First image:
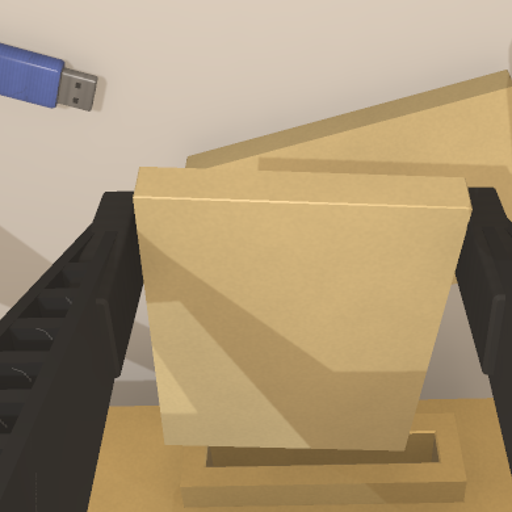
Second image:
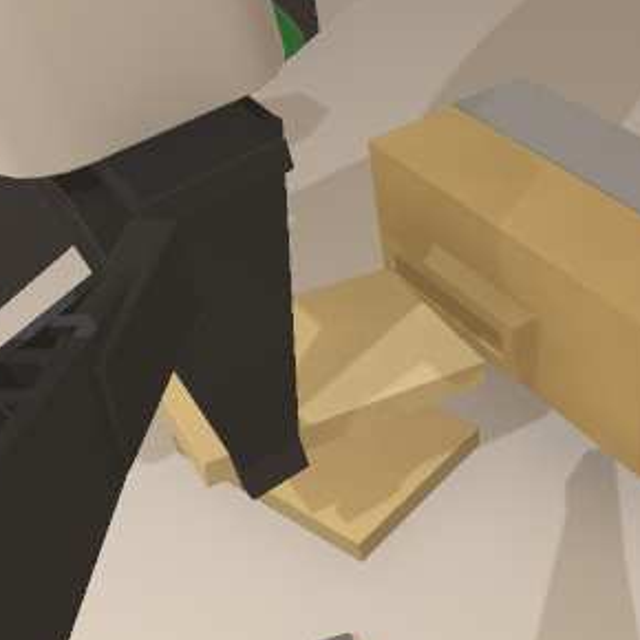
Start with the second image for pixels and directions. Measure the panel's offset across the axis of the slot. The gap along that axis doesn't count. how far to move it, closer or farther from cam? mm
farther, 7.1 mm

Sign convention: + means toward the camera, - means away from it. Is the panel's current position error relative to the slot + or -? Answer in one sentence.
The error is +.

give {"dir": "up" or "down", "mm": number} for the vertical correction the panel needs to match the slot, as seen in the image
{"dir": "up", "mm": 3.4}

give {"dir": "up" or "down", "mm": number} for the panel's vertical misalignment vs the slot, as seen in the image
{"dir": "down", "mm": 3.4}

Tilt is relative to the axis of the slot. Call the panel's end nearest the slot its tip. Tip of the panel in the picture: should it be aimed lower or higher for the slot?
higher

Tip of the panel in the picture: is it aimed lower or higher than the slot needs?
lower
